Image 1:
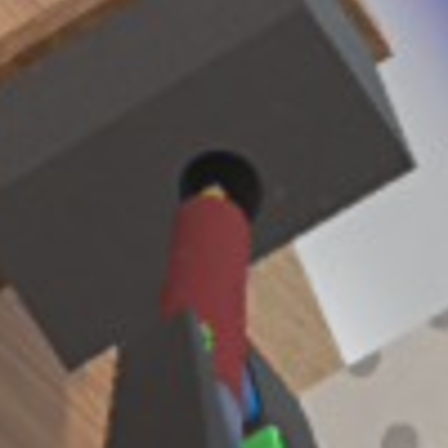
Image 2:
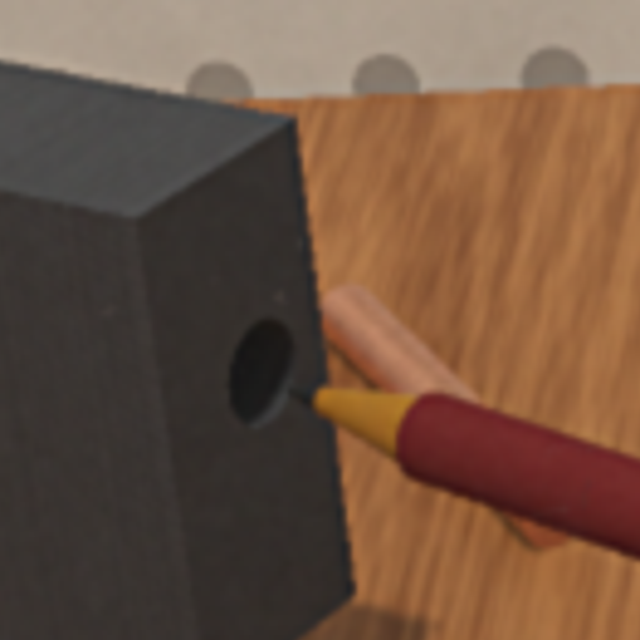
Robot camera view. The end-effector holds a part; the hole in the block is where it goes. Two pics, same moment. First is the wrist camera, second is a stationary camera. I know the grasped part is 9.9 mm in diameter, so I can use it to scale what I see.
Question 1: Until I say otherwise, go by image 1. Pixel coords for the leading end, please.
[215, 188]
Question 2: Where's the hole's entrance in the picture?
[220, 191]
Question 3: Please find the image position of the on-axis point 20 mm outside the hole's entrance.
[227, 252]
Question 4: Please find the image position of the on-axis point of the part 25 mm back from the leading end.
[209, 243]
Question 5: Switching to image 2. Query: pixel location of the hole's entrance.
[262, 372]
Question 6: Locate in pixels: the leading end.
[291, 389]
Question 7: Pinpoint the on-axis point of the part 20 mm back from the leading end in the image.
[421, 434]
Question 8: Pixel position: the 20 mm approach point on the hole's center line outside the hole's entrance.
[407, 407]
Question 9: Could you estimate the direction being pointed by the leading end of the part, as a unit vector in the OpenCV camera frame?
[-0.73, -0.28, 0.62]
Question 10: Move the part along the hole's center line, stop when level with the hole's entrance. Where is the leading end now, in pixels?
[243, 378]
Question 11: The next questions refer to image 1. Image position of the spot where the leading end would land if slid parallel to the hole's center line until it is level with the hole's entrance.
[213, 169]
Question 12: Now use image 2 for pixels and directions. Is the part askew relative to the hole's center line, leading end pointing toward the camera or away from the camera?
Away
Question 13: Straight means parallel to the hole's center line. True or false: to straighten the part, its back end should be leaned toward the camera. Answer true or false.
false
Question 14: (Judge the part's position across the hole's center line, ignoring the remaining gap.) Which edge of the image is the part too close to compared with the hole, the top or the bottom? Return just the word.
bottom
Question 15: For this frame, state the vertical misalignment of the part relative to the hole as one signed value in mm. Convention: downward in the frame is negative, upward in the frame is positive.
-1.0 mm
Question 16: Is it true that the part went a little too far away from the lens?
No
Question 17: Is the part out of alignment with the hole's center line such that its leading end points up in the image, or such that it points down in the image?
Up
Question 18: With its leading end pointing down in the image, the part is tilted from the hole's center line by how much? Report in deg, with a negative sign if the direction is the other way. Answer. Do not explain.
-4
